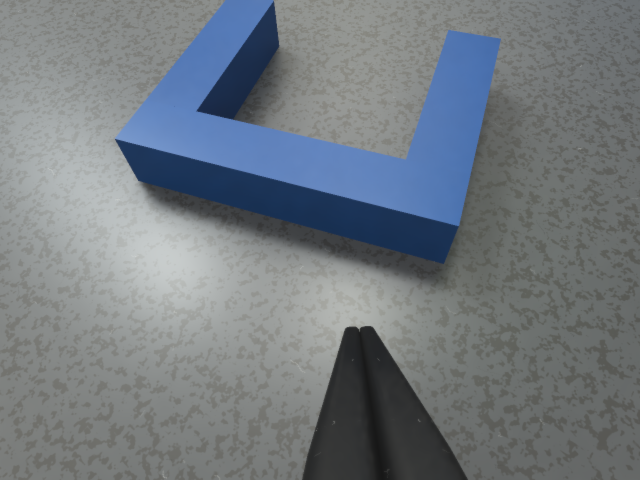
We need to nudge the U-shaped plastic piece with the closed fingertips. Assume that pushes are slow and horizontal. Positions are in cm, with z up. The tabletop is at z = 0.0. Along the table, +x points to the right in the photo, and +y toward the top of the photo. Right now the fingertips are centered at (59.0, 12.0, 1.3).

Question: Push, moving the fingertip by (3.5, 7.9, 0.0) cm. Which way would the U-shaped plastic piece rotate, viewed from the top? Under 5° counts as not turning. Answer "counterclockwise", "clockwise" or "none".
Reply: counterclockwise

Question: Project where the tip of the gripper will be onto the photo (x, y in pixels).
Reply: (431, 163)

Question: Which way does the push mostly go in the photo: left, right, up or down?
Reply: up
